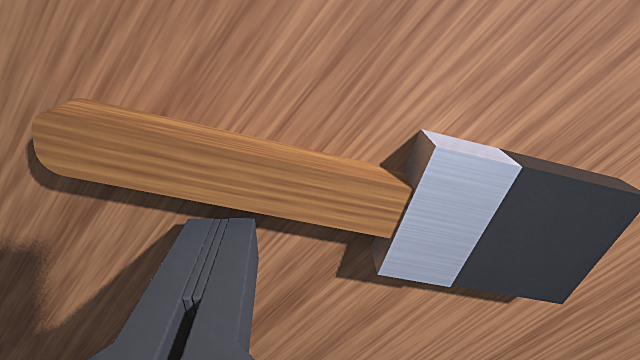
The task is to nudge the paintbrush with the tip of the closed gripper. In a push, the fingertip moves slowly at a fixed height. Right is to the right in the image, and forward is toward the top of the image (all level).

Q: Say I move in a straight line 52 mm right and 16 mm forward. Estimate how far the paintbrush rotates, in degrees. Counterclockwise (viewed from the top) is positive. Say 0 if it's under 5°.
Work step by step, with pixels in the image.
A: The push goes from (224, 239) to (391, 192).
In the image, it goes mostly right.
The center of mass is at (405, 206).
The push's line passes above the center of mass.
Pushing right, above the center of mass, turns it clockwise.
Answer: -17

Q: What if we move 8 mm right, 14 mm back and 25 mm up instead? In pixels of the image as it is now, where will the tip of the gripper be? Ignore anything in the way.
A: (240, 336)

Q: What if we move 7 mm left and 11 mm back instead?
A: (207, 265)
